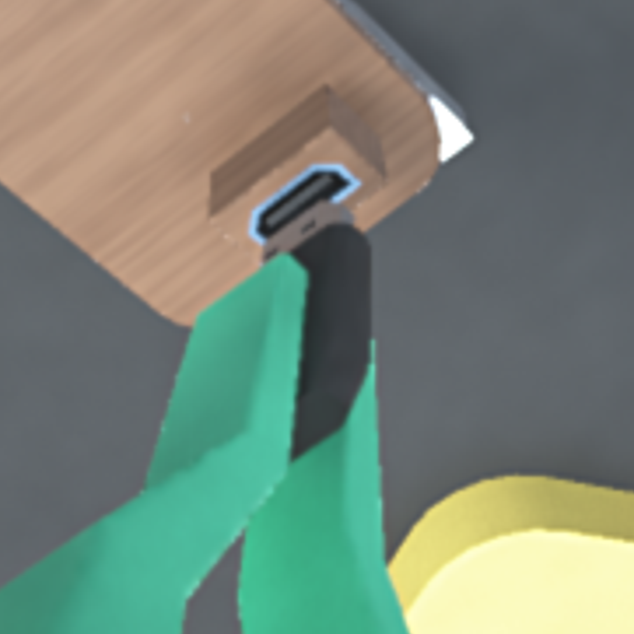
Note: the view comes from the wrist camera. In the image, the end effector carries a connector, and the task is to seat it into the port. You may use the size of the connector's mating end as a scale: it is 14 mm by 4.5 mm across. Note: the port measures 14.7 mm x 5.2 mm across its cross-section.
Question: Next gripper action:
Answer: Swing the connector's tail end 6 degrees to the right and 4 degrees away from the viewer, pivoting on its tip. Shift the connector 0.8 mm away from the viewer. Then guide it straight in.

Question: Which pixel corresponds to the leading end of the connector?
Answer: (302, 232)

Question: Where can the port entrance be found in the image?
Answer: (299, 203)

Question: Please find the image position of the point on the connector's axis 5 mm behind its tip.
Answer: (300, 256)

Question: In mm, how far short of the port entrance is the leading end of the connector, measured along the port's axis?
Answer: 7.3 mm

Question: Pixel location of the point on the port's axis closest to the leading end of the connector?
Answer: (301, 238)

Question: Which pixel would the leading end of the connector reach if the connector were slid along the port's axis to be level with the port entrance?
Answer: (300, 198)
